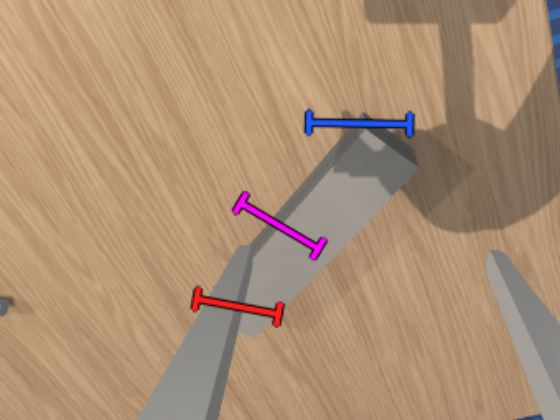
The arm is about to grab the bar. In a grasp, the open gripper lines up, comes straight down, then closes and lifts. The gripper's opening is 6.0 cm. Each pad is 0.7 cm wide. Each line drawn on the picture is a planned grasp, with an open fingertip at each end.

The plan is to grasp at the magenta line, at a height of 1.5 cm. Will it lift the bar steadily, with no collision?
No.
